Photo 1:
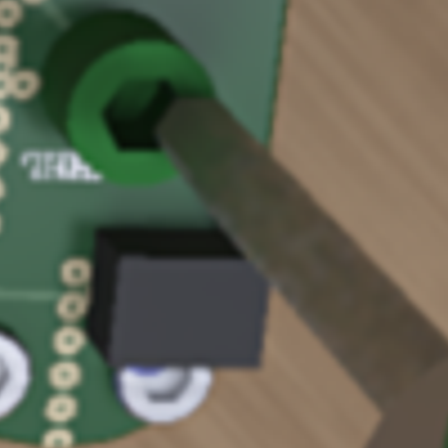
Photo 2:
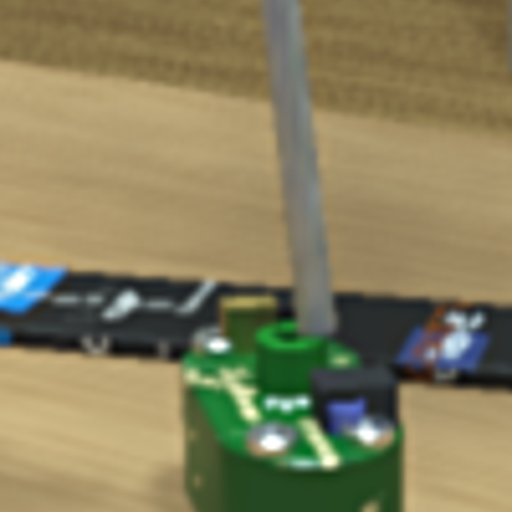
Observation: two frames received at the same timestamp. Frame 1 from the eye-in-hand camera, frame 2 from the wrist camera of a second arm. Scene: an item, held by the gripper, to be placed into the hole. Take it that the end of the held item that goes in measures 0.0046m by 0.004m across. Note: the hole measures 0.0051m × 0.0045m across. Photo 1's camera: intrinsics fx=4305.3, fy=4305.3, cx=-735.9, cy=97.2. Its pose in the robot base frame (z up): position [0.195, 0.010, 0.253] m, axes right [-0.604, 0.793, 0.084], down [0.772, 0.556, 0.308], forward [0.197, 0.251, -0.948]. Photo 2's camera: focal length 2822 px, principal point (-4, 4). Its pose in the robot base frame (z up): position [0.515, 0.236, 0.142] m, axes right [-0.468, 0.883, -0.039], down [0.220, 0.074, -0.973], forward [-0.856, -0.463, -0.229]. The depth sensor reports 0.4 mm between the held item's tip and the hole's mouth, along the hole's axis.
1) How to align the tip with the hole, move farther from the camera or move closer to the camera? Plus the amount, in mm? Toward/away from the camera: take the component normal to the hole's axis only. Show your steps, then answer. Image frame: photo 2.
Photo 2: tip at (317, 333), hole at (291, 335)
Photo 1: tip at (194, 131), hole at (143, 114)
Let g be the gap along the axis, d the offset away from photo 2's camera, and s the offset to the right in photo 2
s ≈ 3.1 mm
In photo 2 it looks 0.3 mm out along the axis: 0.94 g + 0.34 d = 0.3
In photo 1 it looks 1.5 mm across the axis (right is positive): 0.84 d + 0.54 s = 1.5
Solving: g = 0.4 mm, d = -0.2 mm
Final answer: 0.2 mm farther
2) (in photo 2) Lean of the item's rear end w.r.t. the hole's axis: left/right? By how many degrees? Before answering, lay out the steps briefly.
Tip at (317, 333)
30 mm back along its center line: (290, 91)
If it were straight, that would be at (313, 93)
The difference has a component of 23.9 px left
At about 8.47 px/mm, that's 23.9 / 8.47 = 2.8 mm
Its rear end leans asin(2.8 / 30) = 5° that way, so its tip points right
Final answer: 5 deg left
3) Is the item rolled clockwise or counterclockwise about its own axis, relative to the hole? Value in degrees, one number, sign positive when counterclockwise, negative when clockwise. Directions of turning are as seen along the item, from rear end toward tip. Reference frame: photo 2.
0
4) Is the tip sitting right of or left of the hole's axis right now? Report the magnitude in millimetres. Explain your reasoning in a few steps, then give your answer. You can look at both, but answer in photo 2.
Tip at (317, 333), hole at (291, 335)
Gap along the axis ≈ 0.4 mm
Pushed straight in, it lands at (317, 336)
Its miss has a component of 25.6 px right
Scale that way ≈ 8.31 px/mm
Offset = 25.6 / 8.31 = 3.1 mm
Final answer: 3.1 mm right
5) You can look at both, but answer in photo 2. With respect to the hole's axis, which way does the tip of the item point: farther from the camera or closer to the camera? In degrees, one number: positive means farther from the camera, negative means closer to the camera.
-3
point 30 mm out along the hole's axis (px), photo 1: (307, 299)
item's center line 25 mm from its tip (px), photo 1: (299, 248)
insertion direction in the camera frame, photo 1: [-0.08, -0.31, 0.95]
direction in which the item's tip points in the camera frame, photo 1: [-0.01, -0.23, 0.97]
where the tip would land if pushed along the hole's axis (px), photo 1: (192, 129)
